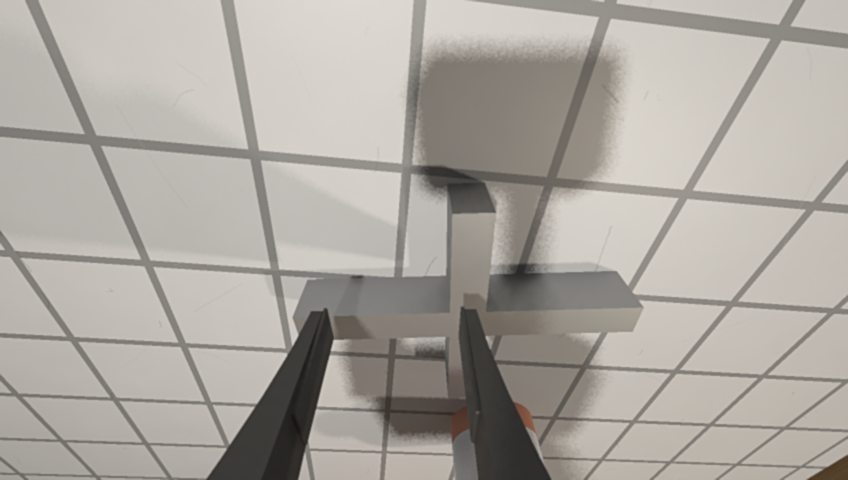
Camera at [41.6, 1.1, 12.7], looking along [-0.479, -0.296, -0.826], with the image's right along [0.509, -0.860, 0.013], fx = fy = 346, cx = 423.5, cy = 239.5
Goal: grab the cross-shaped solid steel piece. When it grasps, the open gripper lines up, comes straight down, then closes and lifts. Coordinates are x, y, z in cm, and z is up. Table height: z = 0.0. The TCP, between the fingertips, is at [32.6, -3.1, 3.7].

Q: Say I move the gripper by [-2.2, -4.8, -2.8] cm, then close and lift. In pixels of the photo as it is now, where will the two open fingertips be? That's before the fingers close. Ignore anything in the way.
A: [414, 338] and [508, 337]

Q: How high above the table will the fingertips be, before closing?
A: 0.9 cm

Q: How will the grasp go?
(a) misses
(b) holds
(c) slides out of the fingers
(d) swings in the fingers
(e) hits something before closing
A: b
